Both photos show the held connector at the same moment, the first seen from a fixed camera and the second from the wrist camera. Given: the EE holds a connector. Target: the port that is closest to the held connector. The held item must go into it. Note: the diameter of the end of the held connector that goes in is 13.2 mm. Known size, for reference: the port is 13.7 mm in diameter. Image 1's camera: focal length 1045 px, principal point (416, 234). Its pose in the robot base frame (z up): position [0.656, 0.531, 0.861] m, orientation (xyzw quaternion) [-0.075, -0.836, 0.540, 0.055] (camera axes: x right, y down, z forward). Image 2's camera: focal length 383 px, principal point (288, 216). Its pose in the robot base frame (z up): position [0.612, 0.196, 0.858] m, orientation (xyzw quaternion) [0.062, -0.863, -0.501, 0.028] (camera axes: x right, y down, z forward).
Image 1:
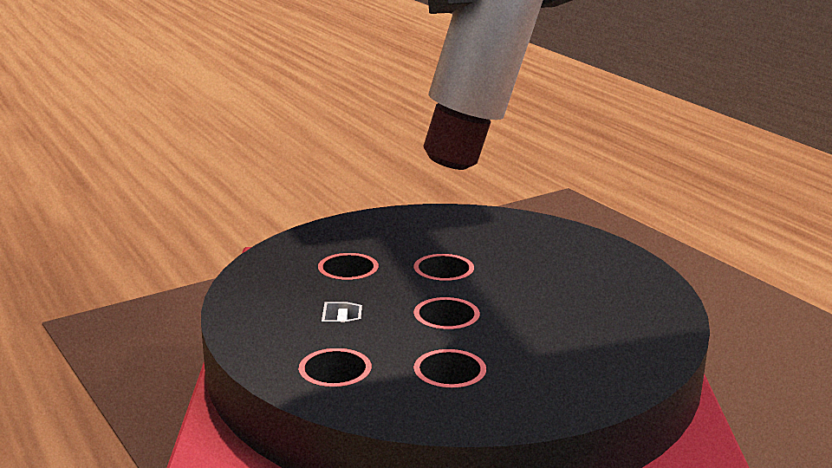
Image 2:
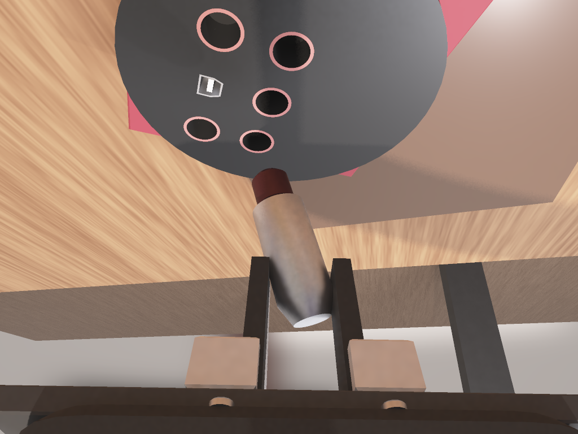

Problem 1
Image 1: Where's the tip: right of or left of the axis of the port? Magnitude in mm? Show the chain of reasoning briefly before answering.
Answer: Tip at (447, 162), port at (446, 312)
Gap along the axis ≈ 38.6 mm
Pushed straight in, it lands at (444, 308)
Its miss has a component of 2.6 px left
Scale that way ≈ 4.06 px/mm
Offset = 2.6 / 4.06 = 0.6 mm
Answer: left, 0.6 mm

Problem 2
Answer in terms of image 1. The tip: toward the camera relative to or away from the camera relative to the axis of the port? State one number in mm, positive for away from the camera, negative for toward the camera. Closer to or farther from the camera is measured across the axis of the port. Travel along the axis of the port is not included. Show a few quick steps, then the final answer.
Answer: Image 1: tip at (447, 162), port at (446, 312)
Image 2: tip at (268, 175), port at (271, 103)
Let g be the gap along the axis, d the offset away from image 1's camera, and s the offset to the right in image 1
s ≈ -0.6 mm
In image 1 it looks 34.9 mm out along the axis: 0.88 g + 0.48 d = 34.9
In image 2 it looks 25.3 mm out along the axis: 0.69 g - 0.69 d + 0.2 s = 25.3
Solving: g = 38.7 mm, d = 1.8 mm
Answer: +1.8

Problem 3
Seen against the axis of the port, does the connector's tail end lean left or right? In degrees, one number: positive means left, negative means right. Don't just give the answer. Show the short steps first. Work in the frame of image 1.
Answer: Tip at (447, 162)
30 mm back along its center line: (487, 37)
If it were straight, that would be at (451, 34)
The difference has a component of 36.8 px right
At about 4.52 px/mm, that's 36.8 / 4.52 = 8.1 mm
Its tail end leans asin(8.1 / 30) = 16° that way, so its tip points left
Answer: -16

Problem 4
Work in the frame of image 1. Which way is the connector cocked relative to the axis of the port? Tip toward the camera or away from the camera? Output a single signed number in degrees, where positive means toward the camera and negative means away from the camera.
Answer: +5
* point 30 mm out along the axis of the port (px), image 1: (449, 199)
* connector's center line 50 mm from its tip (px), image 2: (308, 308)
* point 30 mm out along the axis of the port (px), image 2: (269, 160)
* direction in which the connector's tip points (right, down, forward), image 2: [-0.27, -0.85, 0.46]
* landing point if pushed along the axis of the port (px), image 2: (271, 99)
